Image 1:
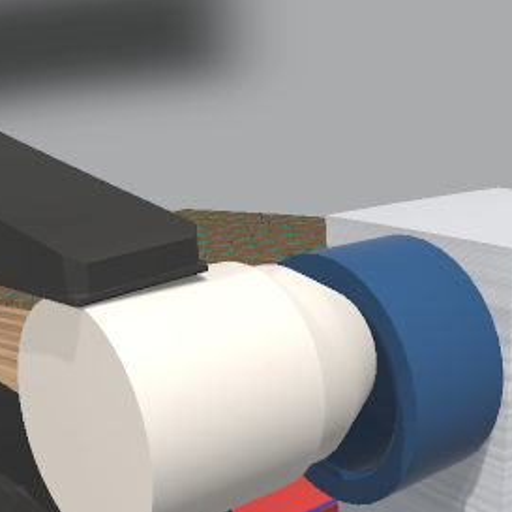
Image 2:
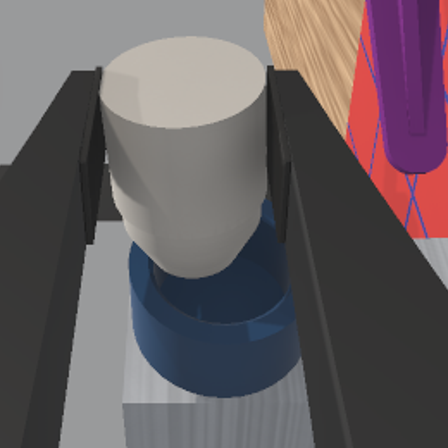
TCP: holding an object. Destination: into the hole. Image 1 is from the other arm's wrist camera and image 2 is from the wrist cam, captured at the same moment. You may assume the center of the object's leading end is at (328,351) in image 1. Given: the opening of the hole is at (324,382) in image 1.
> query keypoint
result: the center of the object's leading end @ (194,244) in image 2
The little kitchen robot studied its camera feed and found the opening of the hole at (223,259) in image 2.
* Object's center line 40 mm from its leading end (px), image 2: (182,84)
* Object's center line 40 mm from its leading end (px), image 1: (86,425)
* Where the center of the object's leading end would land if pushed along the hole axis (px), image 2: (194,248)
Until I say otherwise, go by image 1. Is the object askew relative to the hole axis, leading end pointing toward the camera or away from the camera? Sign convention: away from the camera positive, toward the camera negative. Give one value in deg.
7
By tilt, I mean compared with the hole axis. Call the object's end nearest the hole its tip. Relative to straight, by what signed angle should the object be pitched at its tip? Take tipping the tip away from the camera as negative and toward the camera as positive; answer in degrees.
+7°
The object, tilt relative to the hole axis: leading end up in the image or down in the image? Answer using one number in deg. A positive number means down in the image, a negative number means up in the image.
0
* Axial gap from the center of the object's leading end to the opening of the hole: 1 mm
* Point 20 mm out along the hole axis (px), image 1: (212,420)
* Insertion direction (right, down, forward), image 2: [0.00, 0.81, 0.58]
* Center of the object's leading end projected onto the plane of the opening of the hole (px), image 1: (334,349)
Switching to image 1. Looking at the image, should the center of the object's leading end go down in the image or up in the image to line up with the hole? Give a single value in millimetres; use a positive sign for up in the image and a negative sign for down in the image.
-4
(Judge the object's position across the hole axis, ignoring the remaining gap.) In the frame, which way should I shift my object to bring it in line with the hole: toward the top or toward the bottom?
bottom
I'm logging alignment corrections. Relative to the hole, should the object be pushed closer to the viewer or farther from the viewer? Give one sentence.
It should be pushed farther from the viewer.
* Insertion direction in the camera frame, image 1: [0.75, -0.29, 0.59]
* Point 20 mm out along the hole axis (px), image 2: (225,191)
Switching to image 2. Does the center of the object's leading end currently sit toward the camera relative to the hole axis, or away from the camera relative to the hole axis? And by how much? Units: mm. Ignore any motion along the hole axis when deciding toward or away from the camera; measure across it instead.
Away, 3 mm
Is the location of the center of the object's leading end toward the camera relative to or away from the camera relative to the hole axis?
Away
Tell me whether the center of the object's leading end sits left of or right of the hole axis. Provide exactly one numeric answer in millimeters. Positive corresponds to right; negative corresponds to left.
-6
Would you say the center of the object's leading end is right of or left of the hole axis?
Left
